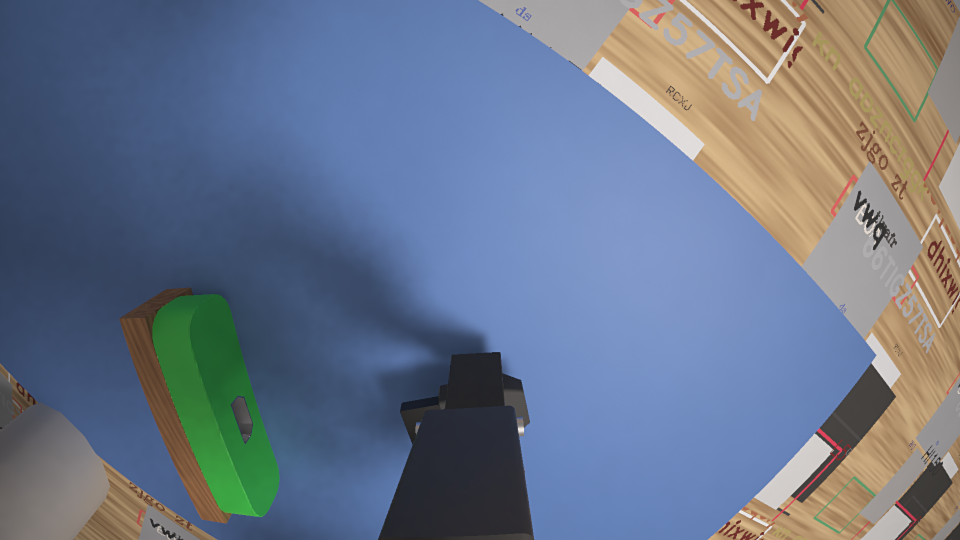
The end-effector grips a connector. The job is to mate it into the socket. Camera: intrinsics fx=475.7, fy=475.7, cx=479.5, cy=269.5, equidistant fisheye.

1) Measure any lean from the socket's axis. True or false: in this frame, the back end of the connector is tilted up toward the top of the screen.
True

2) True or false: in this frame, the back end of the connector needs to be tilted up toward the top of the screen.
False

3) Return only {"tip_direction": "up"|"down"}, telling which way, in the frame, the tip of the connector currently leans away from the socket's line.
{"tip_direction": "down"}

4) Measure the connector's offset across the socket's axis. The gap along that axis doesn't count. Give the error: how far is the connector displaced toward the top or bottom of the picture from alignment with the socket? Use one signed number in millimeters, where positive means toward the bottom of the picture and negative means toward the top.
+1 mm

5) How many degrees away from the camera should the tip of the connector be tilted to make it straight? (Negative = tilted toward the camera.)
-4°

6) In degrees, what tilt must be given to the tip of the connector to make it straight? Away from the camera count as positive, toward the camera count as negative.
-4°

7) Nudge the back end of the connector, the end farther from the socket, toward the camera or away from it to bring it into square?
Away from it

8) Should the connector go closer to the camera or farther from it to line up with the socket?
Farther

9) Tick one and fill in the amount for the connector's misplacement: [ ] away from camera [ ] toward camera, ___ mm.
Toward camera, 2 mm

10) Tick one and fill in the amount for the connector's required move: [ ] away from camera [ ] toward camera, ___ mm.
Away from camera, 2 mm
